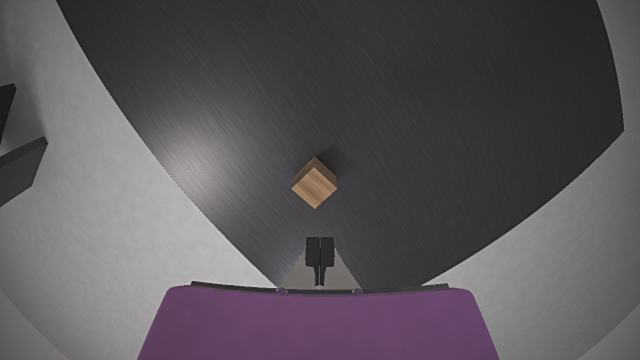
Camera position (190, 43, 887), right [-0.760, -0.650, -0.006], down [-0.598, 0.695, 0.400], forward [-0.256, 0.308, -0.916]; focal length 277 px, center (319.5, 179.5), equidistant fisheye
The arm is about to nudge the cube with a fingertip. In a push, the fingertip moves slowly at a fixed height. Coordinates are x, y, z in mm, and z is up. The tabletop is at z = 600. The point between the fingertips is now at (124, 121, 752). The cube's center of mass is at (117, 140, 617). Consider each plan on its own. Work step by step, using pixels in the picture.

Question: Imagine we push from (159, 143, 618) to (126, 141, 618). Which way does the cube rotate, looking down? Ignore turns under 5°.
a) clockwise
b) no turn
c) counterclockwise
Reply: Center of mass: (314, 182)
Path: (281, 160) to (307, 178)
Looking along the push, its line passes 1 mm right of the center of mass.
That leaves almost no lever to turn it.
Answer: b

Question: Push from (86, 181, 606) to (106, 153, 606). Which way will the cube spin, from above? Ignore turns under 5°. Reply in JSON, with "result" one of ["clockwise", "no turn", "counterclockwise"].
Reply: Center of mass: (314, 182)
Path: (312, 218) to (314, 191)
Looking along the push, its line passes 1 mm right of the center of mass.
That leaves almost no lever to turn it.
Answer: {"result": "no turn"}

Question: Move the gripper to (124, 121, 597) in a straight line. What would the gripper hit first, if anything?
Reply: Path of the gripper's tip: (320, 243) to (320, 158)
Height above the table: 152 mm to -3 mm
After 119 mm, a finger hits the cube at (313, 175).
Answer: The cube
